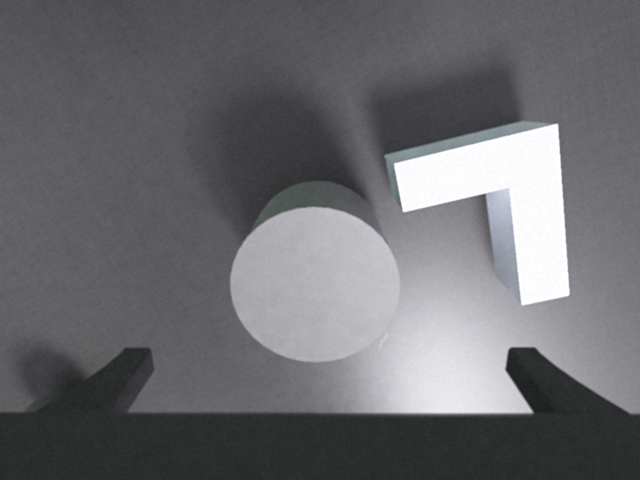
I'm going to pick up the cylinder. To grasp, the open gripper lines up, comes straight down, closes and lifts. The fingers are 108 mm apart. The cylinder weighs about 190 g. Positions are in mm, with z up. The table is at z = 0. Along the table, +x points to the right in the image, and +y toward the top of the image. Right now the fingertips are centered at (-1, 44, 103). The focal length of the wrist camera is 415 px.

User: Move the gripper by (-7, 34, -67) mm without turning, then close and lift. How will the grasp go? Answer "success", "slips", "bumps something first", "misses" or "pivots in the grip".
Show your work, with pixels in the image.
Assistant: Open fingertips: (189, 202) and (438, 201)
Their height above the table: 36 mm
Way in: clear.
The fingers overlap it by 20 mm from their tips.
They meet a corner or a slope.
That's too steep for friction to hold.
Answer: slips

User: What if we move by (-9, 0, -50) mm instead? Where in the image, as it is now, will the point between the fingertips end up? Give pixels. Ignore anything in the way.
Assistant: (306, 289)

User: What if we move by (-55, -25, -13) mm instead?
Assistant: (172, 395)

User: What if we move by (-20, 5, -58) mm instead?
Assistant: (281, 269)

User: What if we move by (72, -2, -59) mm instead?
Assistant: (490, 284)

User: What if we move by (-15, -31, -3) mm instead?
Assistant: (284, 430)

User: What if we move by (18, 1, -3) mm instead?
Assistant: (384, 351)

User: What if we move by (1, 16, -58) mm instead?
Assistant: (331, 246)

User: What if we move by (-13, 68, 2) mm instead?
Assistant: (277, 128)
